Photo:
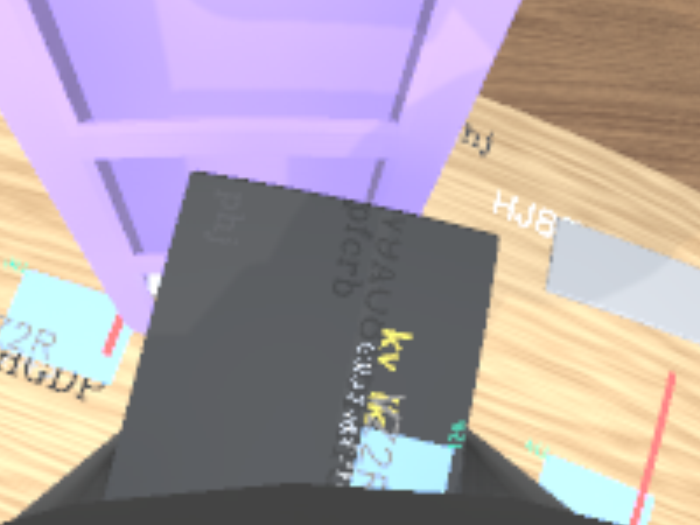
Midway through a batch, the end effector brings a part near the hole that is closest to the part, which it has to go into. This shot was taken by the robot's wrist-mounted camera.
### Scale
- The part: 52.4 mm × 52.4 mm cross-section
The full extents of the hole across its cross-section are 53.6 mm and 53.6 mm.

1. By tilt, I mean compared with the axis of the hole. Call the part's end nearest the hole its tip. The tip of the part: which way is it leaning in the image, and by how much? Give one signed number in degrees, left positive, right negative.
-12.7°

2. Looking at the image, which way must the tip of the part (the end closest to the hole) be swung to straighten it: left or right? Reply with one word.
left

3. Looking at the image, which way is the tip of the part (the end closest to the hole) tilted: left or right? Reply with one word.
right

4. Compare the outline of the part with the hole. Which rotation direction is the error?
Counterclockwise

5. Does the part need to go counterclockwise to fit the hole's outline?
No

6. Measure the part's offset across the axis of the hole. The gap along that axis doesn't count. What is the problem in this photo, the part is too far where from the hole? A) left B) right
B

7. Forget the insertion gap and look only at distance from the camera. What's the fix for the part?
Move it away from the camera.
